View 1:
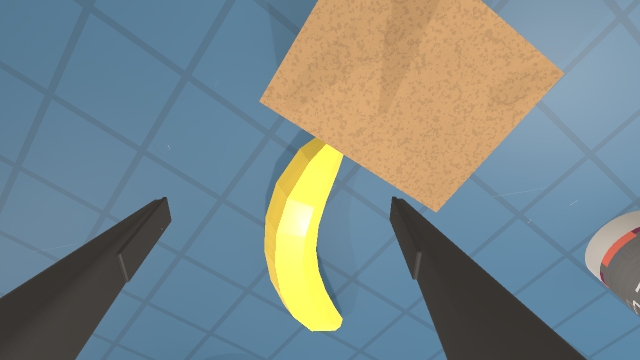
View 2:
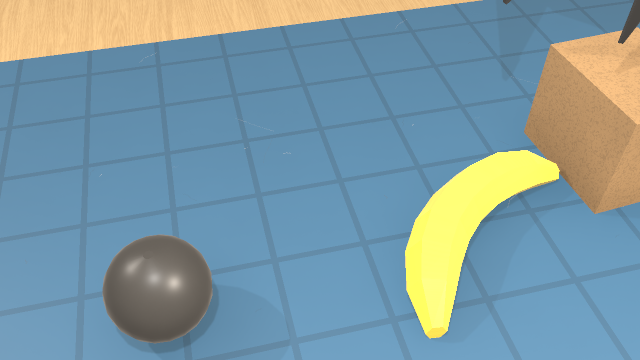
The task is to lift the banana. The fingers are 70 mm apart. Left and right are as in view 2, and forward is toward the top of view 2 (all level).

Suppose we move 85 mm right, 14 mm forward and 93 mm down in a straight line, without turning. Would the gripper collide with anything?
Yes.
